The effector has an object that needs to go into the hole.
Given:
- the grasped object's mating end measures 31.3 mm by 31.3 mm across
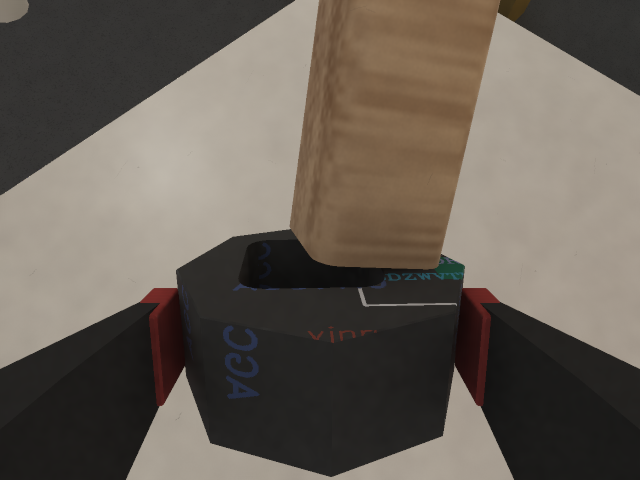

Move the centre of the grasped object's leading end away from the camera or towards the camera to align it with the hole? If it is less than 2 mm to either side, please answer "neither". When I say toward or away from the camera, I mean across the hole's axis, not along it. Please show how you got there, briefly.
Leading end at (359, 243), hole at (310, 260)
Gap along the axis ≈ 2.6 mm
Pushed straight in, it lands at (359, 253)
Its miss has a component of 7.7 px away from the camera
Scale that way ≈ 1.42 px/mm
Offset = 7.7 / 1.42 = 5.4 mm
Answer: Towards
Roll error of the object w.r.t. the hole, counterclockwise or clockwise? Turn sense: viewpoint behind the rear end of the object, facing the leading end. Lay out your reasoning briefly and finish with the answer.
Across its leading end, its midline runs from (299, 240) to (416, 246)
Matched to the hole, that would run from (297, 236) to (421, 251)
So it's rolled about 13° counterclockwise
Answer: Counterclockwise
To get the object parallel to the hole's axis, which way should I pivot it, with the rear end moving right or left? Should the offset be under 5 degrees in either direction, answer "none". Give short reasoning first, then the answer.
Leading end at (359, 243)
50 mm back along its center line: (398, 27)
If it were straight, that would be at (366, 24)
The difference has a component of 32.1 px right
At about 4.63 px/mm, that's 32.1 / 4.63 = 6.9 mm
Its rear end leans asin(6.9 / 50) = 8° that way, so its leading end points left
Answer: Left
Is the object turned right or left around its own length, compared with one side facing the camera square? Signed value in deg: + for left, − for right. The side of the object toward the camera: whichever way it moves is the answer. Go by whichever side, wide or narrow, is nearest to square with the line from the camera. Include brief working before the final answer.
Across its leading end, its midline runs from (299, 240) to (416, 246)
Square to the camera, that would run from (298, 232) to (422, 255)
So it's rolled about 24° right
Answer: -24
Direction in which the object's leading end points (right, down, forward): [-0.14, 0.94, 0.30]
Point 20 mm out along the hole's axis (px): (310, 178)
